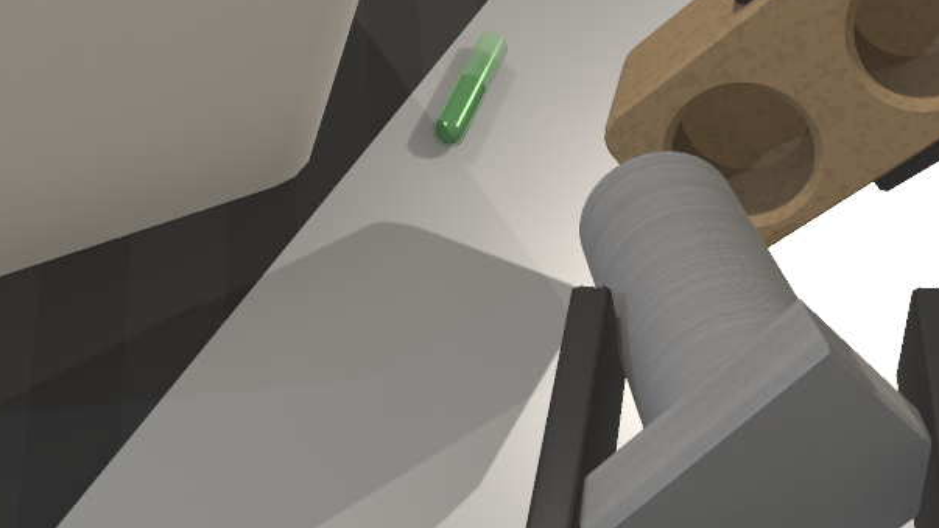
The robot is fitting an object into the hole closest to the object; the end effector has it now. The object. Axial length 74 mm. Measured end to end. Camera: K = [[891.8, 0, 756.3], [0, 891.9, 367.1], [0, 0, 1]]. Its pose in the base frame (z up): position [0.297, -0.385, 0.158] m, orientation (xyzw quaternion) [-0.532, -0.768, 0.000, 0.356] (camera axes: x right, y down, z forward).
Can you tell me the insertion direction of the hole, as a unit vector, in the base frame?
[-0.95, 0.00, -0.30]

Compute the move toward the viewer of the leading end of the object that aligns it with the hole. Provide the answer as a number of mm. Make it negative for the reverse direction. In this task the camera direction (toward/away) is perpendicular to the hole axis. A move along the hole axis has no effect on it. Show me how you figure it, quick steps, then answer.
Tip at (656, 219), hole at (743, 159)
Gap along the axis ≈ 33.6 mm
Pushed straight in, it lands at (670, 135)
Its miss has a component of 15.6 px toward the viewer
Scale that way ≈ 4.11 px/mm
Offset = 15.6 / 4.11 = 3.8 mm
So: -3.8

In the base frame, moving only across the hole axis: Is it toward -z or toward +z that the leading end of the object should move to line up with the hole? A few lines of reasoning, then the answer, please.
Move to the right ≈ 16.4 mm, along [-0.14, 0.88, 0.45]
Move away from the viewer ≈ 3.8 mm, along [0.27, 0.47, -0.84]
z: 16.4 × 0.45 + 3.8 × -0.84 = 4.2 mm
So: +z

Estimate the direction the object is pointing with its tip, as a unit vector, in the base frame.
[-0.85, -0.27, -0.46]

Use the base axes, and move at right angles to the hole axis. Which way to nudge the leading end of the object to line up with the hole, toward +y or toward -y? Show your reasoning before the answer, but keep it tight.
Move to the right ≈ 16.4 mm, along [-0.14, 0.88, 0.45]
Move away from the viewer ≈ 3.8 mm, along [0.27, 0.47, -0.84]
y: 16.4 × 0.88 + 3.8 × 0.47 = 16.2 mm
So: +y

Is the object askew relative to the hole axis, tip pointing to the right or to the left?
Left

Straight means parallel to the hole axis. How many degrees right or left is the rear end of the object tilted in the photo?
19° right.

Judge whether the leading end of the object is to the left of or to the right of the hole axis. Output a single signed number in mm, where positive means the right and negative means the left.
-16.4

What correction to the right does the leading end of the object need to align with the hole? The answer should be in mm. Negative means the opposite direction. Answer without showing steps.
16.4

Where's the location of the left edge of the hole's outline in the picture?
(671, 151)

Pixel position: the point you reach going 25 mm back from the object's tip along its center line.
(692, 295)

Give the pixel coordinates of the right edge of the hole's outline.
(814, 168)

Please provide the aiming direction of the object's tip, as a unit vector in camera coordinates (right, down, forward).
[-0.32, -0.64, 0.70]

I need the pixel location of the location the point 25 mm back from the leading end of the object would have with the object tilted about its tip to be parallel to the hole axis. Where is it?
(643, 299)
